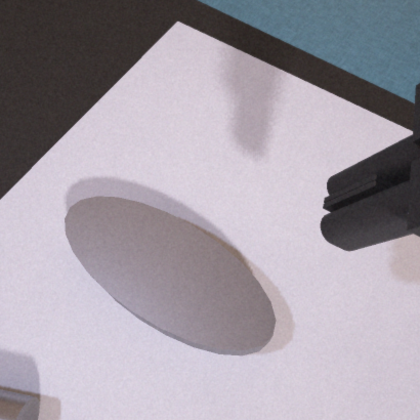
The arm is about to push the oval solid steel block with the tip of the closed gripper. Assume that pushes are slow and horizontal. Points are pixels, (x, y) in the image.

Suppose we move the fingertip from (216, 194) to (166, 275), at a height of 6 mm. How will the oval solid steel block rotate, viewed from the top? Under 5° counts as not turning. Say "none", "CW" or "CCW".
none

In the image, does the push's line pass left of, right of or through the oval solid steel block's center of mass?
Through it

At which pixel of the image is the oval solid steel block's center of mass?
(166, 272)

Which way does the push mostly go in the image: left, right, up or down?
down
